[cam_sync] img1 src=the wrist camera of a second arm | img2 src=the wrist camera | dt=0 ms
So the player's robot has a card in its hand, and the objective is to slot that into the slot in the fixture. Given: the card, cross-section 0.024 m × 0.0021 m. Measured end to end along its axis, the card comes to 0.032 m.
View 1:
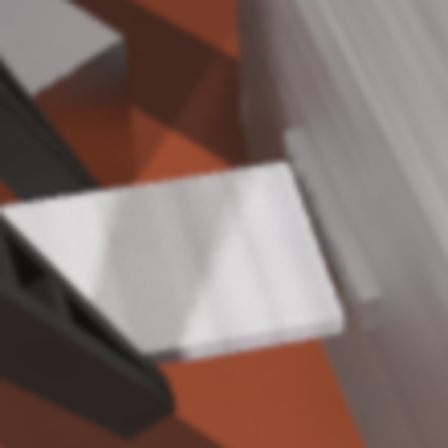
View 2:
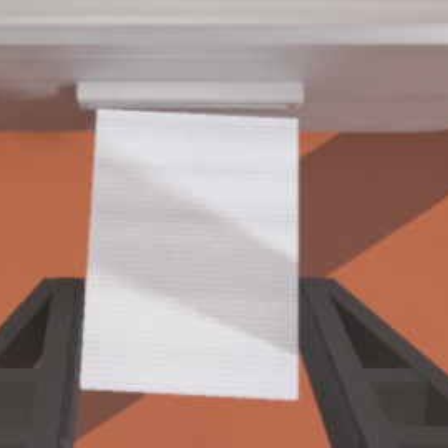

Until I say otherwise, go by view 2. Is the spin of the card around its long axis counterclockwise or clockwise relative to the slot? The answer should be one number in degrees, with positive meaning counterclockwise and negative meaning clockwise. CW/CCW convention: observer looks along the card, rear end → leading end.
0
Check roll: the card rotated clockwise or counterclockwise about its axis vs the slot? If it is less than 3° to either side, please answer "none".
none
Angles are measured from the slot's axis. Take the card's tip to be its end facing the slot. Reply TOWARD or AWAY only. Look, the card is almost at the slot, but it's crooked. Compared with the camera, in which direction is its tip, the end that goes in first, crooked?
AWAY
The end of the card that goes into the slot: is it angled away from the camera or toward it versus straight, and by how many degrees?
Away from the camera, 2°
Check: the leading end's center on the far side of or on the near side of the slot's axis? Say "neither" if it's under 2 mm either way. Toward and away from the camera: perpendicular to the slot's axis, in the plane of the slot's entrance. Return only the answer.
neither
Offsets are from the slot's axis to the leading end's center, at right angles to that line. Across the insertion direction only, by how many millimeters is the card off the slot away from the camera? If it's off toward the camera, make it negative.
+1 mm
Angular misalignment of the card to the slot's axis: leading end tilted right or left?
Right
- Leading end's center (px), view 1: (315, 243)
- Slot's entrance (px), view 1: (319, 228)
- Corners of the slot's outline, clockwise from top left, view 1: (286, 145), (355, 300), (355, 317), (286, 162)
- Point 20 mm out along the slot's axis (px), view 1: (134, 271)
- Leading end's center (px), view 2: (196, 115)
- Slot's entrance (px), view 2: (189, 106)
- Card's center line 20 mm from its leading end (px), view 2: (191, 284)
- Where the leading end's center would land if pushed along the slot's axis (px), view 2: (196, 108)
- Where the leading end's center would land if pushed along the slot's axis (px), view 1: (322, 242)
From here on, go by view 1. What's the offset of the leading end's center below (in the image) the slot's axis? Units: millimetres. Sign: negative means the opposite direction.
+2
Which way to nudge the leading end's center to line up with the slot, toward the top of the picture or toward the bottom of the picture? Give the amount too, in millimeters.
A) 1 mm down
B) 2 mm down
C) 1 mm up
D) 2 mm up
D
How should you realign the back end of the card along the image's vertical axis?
Tilt it down
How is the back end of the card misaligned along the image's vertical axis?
Tilted up
